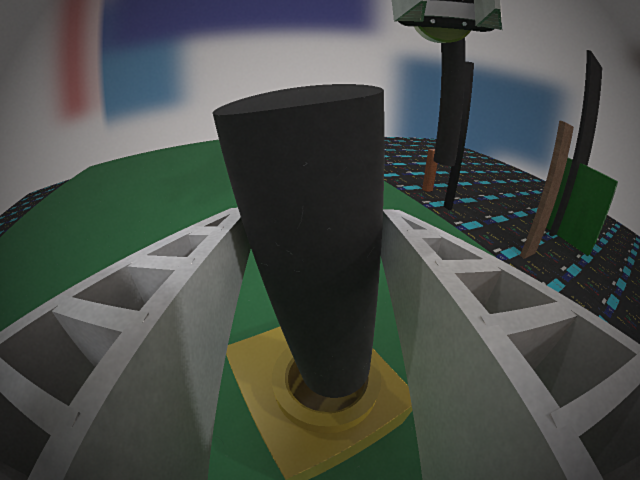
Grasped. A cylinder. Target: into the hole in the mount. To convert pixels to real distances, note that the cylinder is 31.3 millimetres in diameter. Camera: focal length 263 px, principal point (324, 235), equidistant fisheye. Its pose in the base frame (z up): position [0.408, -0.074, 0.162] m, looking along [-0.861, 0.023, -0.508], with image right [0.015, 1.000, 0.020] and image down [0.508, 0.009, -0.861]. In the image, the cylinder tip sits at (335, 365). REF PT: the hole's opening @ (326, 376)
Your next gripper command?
Swing the cylinder's tail end 6° to the right and 8° away from the viewer, pivoting on its leading end. Shift the cylinder 3.5 mm to the left and 1.9 mm toward the viewer. Then push it straight in.
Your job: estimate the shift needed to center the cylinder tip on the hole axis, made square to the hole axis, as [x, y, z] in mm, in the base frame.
[1.6, -3.7, 0.0]
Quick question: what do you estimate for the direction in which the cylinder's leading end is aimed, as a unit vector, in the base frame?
[-0.12, 0.11, -0.99]
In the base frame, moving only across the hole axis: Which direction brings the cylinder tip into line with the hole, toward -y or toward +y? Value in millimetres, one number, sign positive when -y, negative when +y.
+3.7
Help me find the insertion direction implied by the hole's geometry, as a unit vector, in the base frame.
[0.00, 0.00, -1.00]
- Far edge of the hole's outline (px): (329, 345)
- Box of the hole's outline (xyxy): [287, 345, 365, 410]
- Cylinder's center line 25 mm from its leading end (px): (331, 339)
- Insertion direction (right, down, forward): [-0.02, 0.86, 0.51]
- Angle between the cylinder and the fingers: 83°
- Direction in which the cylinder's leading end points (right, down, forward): [0.09, 0.79, 0.61]
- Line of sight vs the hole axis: 29°
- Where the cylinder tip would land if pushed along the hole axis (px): (334, 373)
